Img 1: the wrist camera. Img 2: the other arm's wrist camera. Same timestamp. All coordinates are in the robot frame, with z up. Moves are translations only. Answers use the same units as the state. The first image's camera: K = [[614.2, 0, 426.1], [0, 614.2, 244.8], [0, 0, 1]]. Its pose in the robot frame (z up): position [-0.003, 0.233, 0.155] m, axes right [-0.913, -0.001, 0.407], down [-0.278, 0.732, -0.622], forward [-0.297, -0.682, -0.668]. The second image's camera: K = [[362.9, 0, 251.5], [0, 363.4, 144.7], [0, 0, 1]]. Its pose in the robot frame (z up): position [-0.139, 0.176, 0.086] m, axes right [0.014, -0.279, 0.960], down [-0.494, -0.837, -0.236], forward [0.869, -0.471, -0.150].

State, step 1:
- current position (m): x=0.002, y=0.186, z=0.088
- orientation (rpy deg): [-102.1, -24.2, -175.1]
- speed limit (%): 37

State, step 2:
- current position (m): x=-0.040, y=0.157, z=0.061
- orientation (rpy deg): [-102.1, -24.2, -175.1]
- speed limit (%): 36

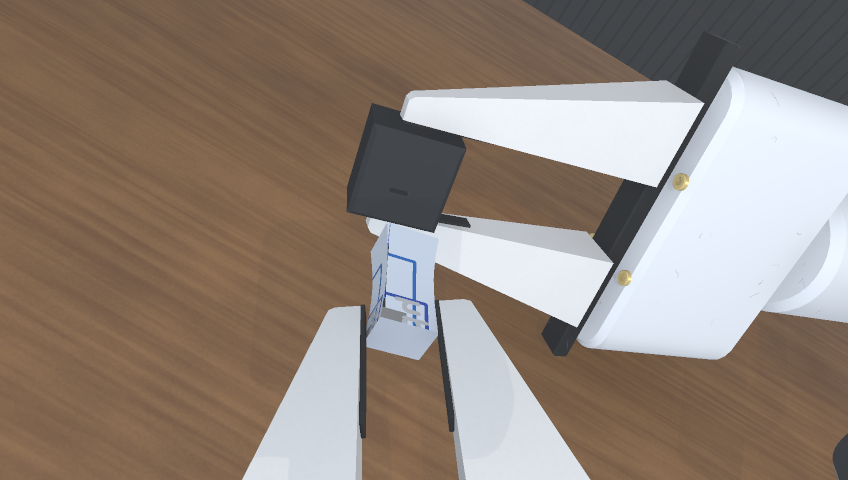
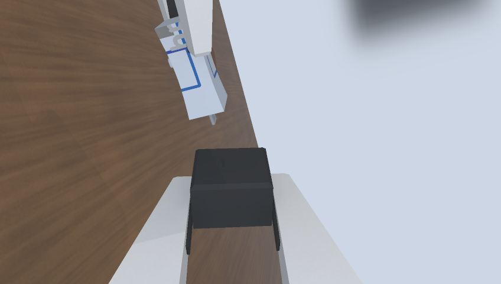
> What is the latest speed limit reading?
36%

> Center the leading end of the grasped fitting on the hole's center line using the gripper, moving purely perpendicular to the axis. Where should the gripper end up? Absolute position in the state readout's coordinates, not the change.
x=-0.039, y=0.156, z=0.063

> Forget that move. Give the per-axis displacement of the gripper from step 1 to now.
x=-0.042, y=-0.029, z=-0.027

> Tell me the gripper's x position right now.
-0.040
